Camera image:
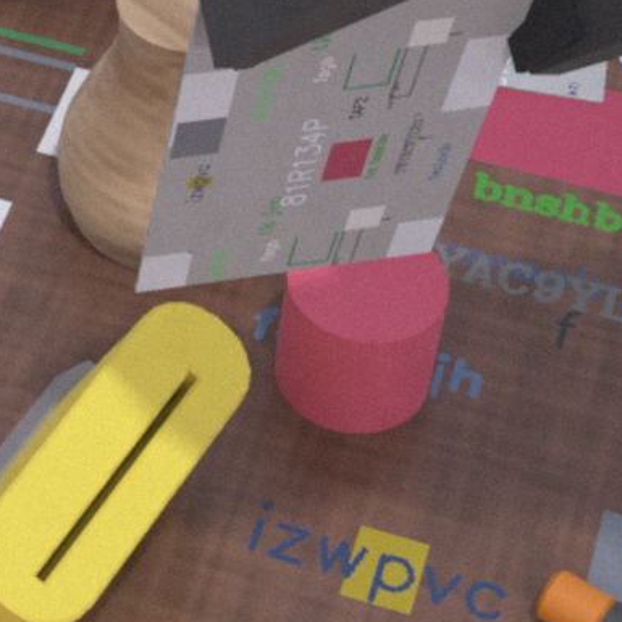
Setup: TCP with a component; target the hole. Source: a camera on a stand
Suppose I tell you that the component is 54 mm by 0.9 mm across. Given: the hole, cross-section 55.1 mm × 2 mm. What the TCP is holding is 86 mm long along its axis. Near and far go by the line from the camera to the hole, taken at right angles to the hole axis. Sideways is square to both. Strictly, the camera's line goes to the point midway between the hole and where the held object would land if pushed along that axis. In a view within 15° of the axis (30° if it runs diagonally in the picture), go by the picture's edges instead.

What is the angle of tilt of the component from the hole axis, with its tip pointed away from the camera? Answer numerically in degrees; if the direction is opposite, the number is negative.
8.7
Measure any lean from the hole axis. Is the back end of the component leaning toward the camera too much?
Yes
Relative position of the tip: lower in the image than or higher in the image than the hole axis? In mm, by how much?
higher, 6.5 mm
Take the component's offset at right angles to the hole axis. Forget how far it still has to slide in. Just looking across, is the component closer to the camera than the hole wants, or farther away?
farther away
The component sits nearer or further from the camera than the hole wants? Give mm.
Further, 29.9 mm.
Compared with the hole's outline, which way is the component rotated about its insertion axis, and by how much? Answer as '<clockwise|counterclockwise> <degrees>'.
clockwise 44.4
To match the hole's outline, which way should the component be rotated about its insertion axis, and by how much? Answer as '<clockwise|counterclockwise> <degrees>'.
counterclockwise 44.4
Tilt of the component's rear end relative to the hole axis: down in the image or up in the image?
up
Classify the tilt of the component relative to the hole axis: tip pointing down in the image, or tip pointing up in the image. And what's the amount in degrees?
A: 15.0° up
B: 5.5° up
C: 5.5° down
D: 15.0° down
D
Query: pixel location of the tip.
(283, 270)
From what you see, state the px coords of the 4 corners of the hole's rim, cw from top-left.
(190, 370), (198, 377), (46, 580), (38, 572)
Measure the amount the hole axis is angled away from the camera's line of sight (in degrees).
32.3°
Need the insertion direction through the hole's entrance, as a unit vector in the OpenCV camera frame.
[-0.33, 0.44, 0.83]
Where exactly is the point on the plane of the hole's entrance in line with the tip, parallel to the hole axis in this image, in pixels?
(194, 355)
